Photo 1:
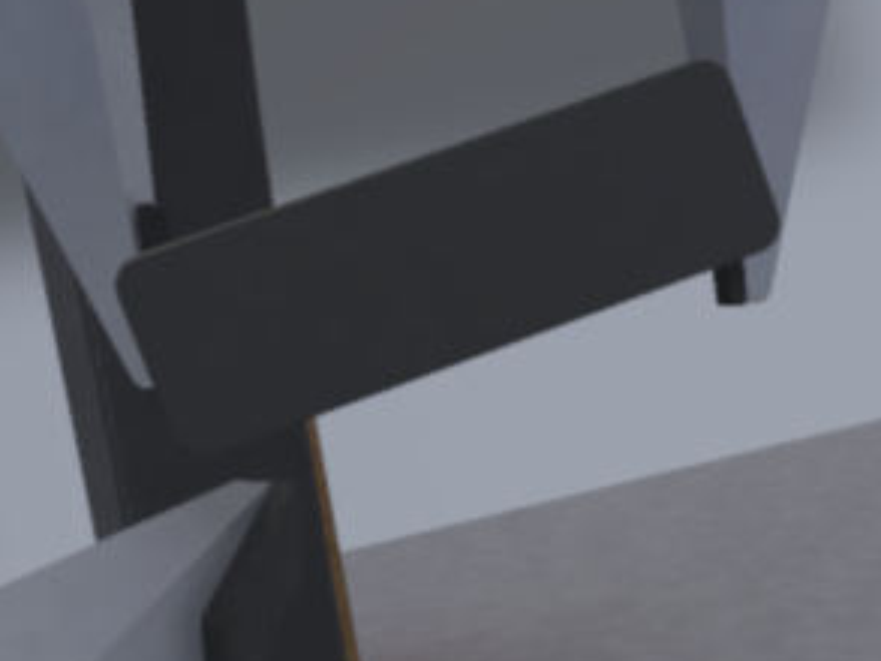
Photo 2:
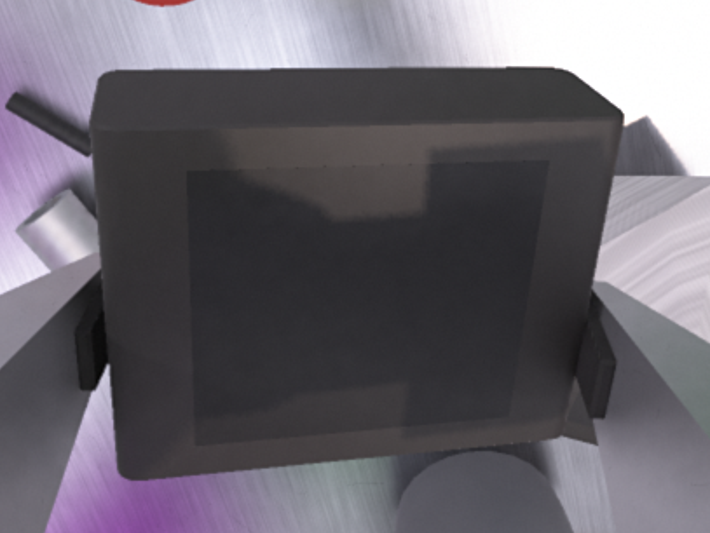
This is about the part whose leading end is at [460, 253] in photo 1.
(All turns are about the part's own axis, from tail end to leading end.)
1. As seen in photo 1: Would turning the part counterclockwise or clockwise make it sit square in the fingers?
clockwise
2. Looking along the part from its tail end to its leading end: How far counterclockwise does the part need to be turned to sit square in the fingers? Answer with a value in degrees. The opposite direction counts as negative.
12
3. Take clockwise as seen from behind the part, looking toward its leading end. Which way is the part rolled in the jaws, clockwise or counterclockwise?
clockwise
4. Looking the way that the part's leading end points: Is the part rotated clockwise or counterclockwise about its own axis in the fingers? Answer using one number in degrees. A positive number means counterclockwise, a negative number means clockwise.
-12
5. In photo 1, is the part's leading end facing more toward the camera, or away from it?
toward
